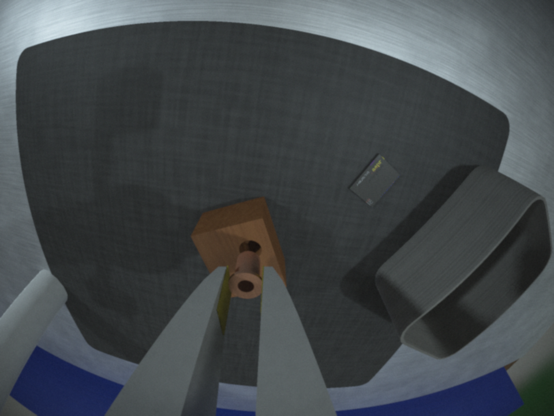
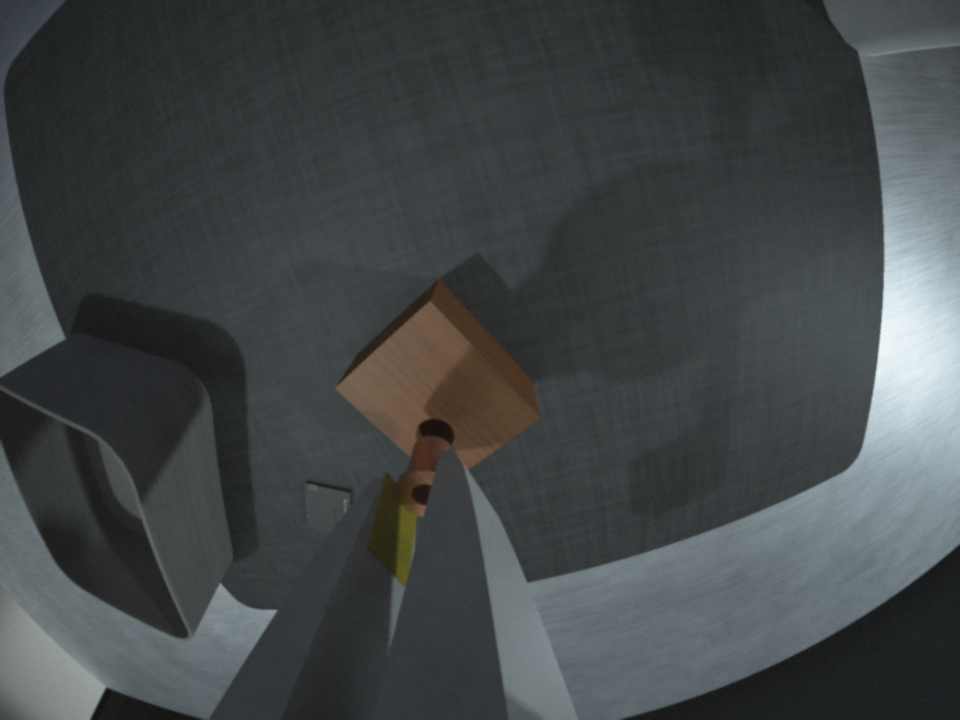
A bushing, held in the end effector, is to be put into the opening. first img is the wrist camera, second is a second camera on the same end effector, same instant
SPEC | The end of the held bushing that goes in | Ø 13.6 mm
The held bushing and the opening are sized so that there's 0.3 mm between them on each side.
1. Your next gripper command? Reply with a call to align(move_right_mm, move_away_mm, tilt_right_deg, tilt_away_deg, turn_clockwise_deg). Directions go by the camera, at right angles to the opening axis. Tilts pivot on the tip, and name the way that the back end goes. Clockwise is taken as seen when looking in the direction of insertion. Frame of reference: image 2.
align(0.0, 0.1, 0, 0, 0)
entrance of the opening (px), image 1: (250, 249)
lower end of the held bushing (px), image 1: (248, 260)
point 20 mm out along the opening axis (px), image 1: (247, 270)
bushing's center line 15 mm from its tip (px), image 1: (246, 277)
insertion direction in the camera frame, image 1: [-0.02, -0.43, 0.90]
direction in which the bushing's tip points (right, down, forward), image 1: [-0.02, -0.43, 0.90]
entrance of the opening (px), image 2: (434, 435)
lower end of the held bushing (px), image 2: (432, 452)
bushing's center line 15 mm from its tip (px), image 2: (428, 480)
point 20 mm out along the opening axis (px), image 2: (429, 469)
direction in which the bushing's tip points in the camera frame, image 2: [0.00, -0.39, 0.92]
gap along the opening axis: 10.8 mm
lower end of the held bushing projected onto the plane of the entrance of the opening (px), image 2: (435, 435)
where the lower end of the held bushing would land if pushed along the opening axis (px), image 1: (250, 249)
